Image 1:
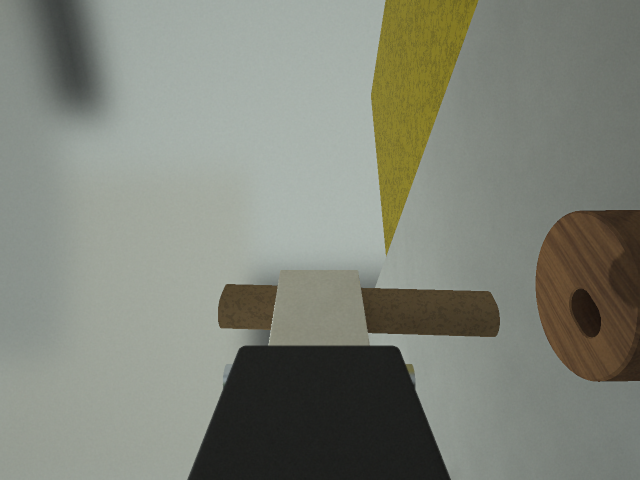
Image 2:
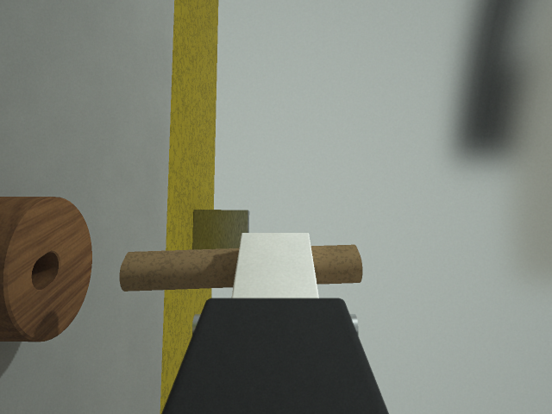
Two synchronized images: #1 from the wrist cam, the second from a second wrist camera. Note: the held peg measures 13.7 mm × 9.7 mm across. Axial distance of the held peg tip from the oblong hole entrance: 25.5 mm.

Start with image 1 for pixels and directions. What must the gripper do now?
Swing the held peg's rear end 3 degrees toward the bottom of the picture and 3 degrees to the near side, pivoting on its leading end. Twist it 12 degrees clockwise, as seen from its rear end. Then push it straight in.
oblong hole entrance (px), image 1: (584, 312)
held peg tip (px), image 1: (490, 313)
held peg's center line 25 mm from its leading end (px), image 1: (398, 310)
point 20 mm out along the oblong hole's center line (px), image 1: (511, 313)
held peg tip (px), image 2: (127, 271)
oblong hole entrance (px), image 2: (47, 270)
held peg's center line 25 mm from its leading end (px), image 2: (207, 268)
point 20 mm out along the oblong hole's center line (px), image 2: (109, 271)
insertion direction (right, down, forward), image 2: [-1.00, -0.01, 0.02]
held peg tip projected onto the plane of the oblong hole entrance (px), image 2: (47, 270)
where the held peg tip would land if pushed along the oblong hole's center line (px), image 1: (584, 312)
